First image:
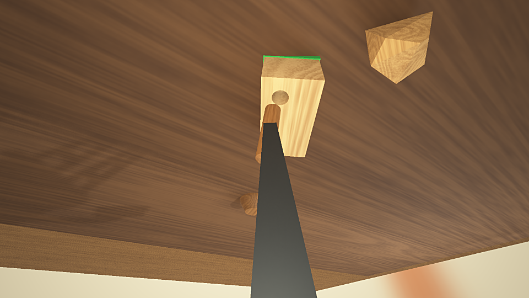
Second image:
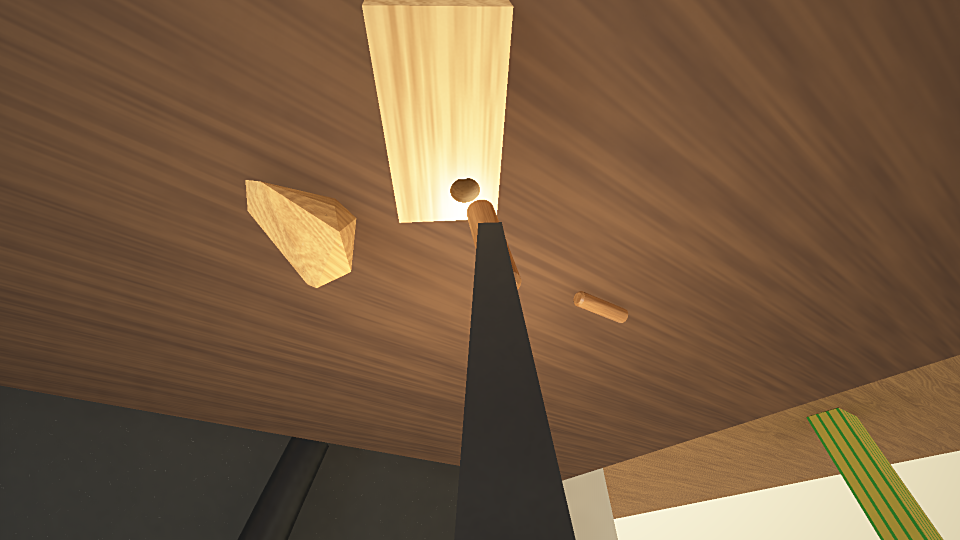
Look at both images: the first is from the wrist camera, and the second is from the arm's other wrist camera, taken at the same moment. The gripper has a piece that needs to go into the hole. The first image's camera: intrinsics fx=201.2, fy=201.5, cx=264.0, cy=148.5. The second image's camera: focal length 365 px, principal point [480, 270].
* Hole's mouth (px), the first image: [280, 97]
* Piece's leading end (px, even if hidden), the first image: [273, 108]
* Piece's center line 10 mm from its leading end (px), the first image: [271, 119]
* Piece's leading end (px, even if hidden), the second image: [479, 209]
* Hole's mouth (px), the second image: [465, 190]
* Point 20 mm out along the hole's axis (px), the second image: [469, 224]
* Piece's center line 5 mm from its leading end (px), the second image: [482, 217]
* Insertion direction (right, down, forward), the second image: [-0.11, -0.73, 0.67]
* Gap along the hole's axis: 12.3 mm
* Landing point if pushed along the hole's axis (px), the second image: [476, 189]
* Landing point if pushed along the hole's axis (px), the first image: [273, 97]
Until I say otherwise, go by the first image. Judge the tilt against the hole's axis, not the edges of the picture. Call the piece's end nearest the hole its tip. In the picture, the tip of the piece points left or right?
right
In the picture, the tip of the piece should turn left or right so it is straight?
left
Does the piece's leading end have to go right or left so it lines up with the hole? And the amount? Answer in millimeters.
4.3 mm right
